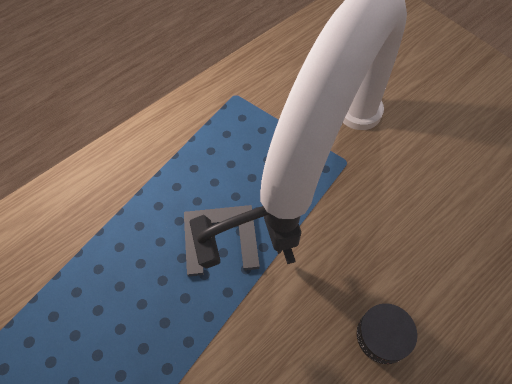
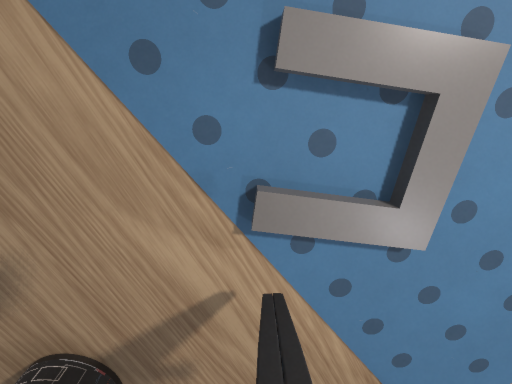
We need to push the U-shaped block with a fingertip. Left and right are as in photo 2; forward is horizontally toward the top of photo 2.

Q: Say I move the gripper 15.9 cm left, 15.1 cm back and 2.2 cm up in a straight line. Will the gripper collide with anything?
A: No
